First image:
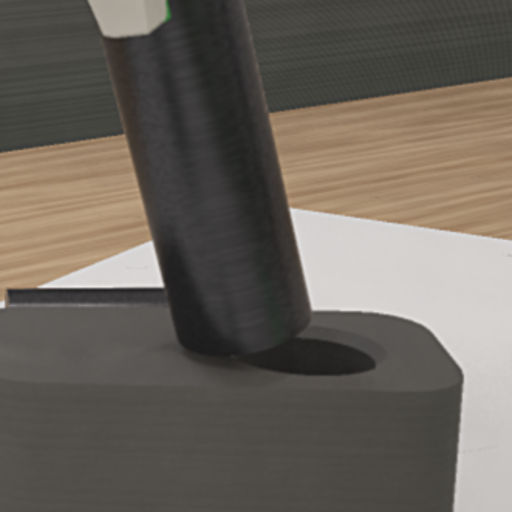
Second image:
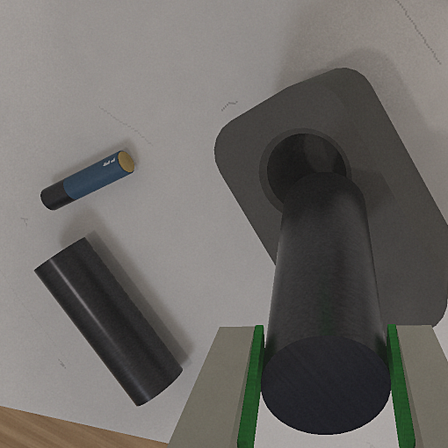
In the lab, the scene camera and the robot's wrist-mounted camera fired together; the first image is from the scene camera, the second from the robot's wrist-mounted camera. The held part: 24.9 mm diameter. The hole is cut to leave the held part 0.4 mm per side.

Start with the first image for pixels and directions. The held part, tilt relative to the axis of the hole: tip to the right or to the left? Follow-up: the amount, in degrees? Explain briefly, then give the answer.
Tip at x=243, y=323
50 mm back along its center line: x=183, y=71
If it were straight, that would be at x=254, y=54
The difference has a component of 68.7 px to the left
At about 5.84 px/mm, that's 68.7 / 5.84 = 11.8 mm
Its tail end leans asin(11.8 / 50) = 14° that way, so its tip points to the right
So: Right, 14°
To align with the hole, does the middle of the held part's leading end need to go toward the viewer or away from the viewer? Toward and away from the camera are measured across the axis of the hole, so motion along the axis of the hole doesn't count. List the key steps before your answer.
The first image: tip at x=243, y=323, hole at x=303, y=348
The second image: tip at x=324, y=209, hole at x=304, y=175
Let g be the gap along the axis, d the offset away from the first image's camera, and s the offset to the right in the first image
s ≈ -11.0 mm
In the first image it looks 3.9 mm out along the axis: 0.95 g + 0.32 d + 0.01 s = 3.9
In the second image it looks 2.7 mm out along the axis: 0.36 g + 0.86 d - 0.37 s = 2.7
Solving: g = 5.5 mm, d = -3.9 mm
So: Away
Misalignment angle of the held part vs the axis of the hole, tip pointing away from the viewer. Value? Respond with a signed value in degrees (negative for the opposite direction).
9
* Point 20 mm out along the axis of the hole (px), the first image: x=309, y=245
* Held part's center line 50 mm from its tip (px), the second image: x=325, y=311
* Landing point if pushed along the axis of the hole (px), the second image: x=328, y=204
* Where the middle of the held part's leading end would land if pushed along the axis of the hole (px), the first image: x=242, y=351
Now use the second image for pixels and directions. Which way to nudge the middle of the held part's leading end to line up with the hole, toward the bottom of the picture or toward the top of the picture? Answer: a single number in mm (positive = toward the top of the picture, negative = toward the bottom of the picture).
8.8
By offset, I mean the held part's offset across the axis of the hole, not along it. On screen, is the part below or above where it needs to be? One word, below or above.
below
